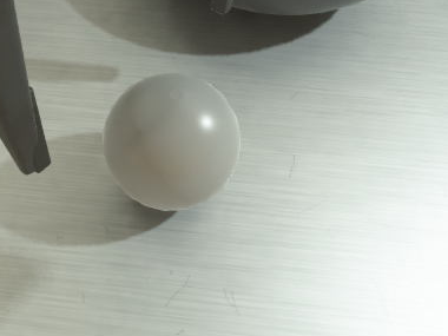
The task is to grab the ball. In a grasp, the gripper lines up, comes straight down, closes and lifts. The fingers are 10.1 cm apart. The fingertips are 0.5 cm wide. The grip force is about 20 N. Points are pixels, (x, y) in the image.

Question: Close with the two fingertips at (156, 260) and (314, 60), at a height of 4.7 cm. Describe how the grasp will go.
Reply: The fingers miss it, and close on air.
